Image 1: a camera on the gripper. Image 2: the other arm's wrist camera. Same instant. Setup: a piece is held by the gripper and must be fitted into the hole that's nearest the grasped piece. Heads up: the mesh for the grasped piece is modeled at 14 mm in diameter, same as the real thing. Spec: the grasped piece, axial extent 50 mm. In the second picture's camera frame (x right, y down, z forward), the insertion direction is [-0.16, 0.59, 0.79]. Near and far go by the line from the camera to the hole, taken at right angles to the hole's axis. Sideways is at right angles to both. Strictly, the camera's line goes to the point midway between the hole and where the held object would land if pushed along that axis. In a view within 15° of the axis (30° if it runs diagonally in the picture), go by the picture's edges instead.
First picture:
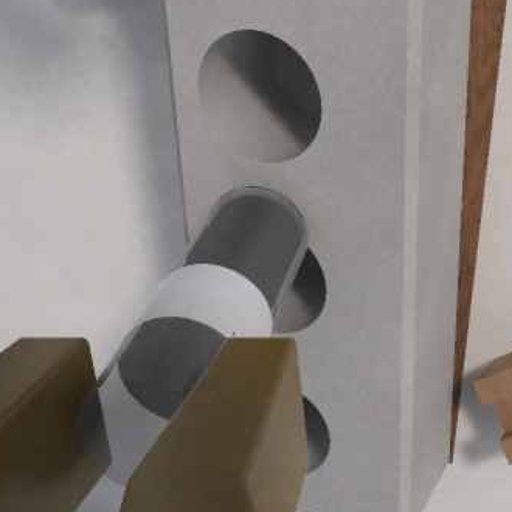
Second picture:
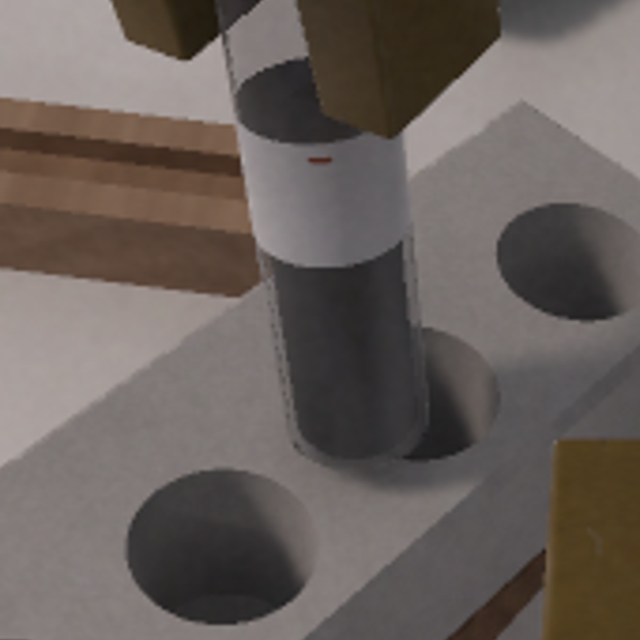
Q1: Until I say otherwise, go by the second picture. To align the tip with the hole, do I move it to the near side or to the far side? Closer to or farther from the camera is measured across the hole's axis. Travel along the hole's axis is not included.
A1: far side
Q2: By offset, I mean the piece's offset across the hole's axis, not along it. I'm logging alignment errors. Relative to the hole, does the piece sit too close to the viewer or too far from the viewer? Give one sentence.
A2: It sits too close to the viewer.
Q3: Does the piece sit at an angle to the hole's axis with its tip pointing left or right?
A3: right
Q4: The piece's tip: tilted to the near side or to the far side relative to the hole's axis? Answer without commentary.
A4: near side
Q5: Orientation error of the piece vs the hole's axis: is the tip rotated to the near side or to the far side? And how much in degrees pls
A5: near side, 10 degrees
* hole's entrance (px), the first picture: (269, 279)
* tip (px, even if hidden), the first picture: (260, 229)
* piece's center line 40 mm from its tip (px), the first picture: (175, 386)
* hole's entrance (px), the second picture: (413, 391)
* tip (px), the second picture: (359, 428)
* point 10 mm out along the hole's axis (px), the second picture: (421, 326)
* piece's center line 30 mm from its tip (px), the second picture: (326, 171)
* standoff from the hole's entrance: 2 mm
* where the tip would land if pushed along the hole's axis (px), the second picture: (358, 438)
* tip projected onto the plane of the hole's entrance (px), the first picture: (265, 225)
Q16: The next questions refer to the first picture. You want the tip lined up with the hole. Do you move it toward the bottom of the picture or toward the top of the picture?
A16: down
